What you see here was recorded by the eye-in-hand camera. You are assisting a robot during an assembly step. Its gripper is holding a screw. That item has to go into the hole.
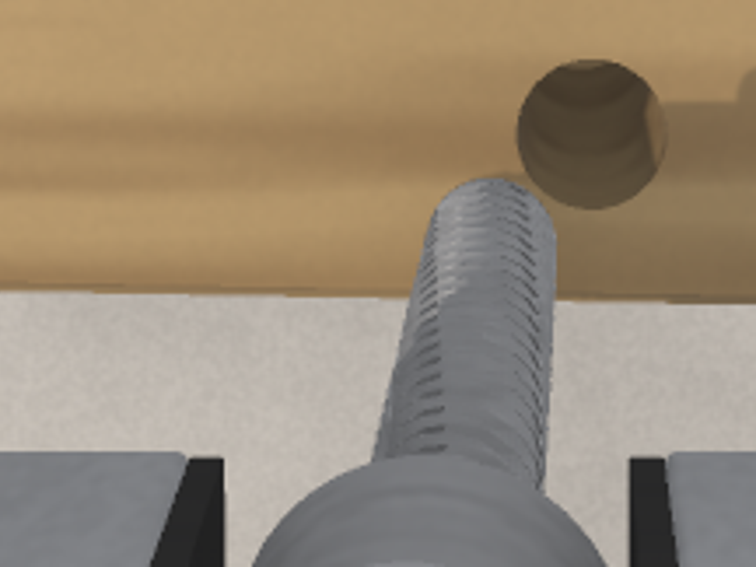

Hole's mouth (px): (591, 134)
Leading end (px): (491, 240)
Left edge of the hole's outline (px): (516, 134)
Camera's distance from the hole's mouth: 9.1 cm
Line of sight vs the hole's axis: 24°
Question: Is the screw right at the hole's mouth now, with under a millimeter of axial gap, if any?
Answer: Yes
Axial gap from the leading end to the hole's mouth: 0.3 mm
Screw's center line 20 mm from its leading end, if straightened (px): (476, 474)
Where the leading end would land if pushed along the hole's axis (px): (491, 238)
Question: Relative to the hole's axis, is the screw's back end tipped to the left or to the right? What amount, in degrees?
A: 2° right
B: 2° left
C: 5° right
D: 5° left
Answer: B
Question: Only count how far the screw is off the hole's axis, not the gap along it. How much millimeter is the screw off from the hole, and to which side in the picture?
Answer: 6.0 mm to the left
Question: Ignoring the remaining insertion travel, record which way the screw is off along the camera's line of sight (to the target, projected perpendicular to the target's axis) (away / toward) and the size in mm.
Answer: Away, 6.2 mm
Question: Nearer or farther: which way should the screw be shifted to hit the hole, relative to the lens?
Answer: Nearer
